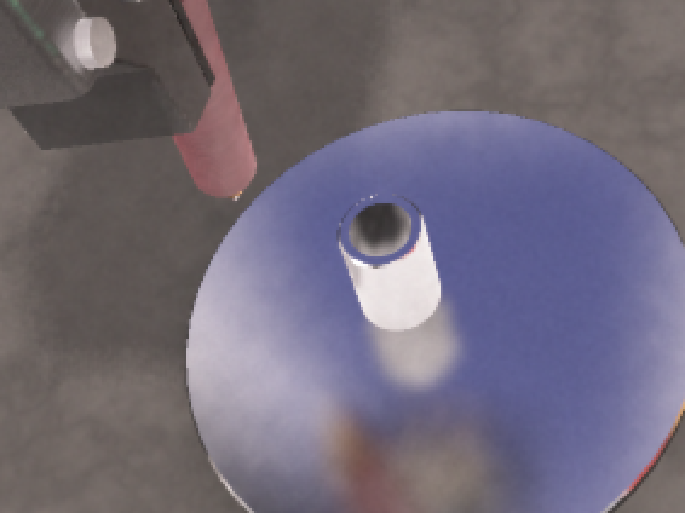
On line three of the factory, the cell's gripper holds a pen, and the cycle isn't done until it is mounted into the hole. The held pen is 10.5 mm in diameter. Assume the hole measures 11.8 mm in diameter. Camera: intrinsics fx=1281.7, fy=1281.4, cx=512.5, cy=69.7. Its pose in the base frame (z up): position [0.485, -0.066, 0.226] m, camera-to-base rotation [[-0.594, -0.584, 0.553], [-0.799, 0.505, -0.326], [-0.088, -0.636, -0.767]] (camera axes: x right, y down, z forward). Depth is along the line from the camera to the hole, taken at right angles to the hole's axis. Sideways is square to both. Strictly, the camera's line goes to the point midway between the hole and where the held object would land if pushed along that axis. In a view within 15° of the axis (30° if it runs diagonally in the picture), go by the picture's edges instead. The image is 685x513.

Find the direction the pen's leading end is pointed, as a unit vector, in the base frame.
[0.34, -0.04, -0.94]
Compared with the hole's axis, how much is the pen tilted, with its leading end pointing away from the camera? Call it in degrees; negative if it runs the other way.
+20
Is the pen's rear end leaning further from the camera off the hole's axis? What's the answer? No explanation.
no
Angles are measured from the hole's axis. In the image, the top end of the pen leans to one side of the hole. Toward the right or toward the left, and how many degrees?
Toward the right, 2°
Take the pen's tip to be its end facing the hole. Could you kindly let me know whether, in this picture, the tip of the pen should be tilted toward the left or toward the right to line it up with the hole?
The tip should be tilted toward the right.
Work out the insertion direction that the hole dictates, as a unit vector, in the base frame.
[0.00, 0.00, -1.00]
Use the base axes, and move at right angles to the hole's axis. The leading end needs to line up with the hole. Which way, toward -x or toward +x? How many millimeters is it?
11.6 mm -x
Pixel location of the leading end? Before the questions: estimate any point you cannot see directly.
(235, 196)
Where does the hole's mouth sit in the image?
(380, 229)
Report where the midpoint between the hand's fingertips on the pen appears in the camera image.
(166, 41)
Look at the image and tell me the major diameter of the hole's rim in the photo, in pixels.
64
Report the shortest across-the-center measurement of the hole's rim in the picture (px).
52
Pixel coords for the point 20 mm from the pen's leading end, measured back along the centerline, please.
(221, 160)
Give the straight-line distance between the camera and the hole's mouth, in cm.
24.0 cm
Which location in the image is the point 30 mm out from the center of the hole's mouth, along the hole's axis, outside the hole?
(350, 132)
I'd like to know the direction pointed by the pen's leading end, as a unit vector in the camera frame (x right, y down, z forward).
[-0.09, 0.38, 0.92]
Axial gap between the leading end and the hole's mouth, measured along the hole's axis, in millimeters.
16.5 mm
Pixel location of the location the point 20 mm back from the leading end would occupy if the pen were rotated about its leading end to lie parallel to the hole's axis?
(204, 128)
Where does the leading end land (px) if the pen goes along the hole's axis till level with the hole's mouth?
(257, 246)
